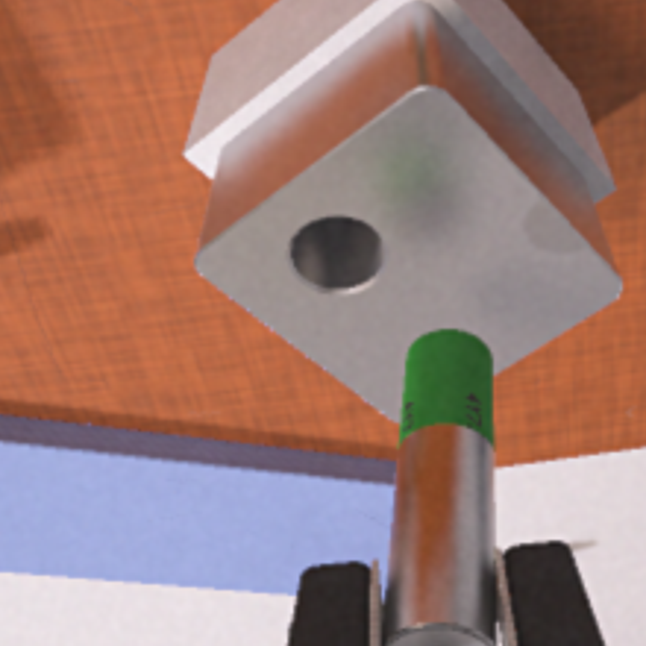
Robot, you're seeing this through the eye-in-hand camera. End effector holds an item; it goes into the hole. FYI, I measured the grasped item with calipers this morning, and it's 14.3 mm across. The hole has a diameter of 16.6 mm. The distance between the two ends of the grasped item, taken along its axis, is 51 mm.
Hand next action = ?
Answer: Swing the item's tail end 6° right, pivoting on its tip. Move the item 18.2 mm left and 6.7 mm closer to the camera. Then slide it straight in.
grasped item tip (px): (449, 359)
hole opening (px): (338, 256)
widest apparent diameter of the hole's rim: 94 px
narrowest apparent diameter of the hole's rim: 73 px
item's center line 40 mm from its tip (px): (441, 582)
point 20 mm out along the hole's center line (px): (335, 335)
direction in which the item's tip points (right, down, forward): [0.01, -0.55, 0.84]
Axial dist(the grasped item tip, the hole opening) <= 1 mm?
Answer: no
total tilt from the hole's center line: 6°
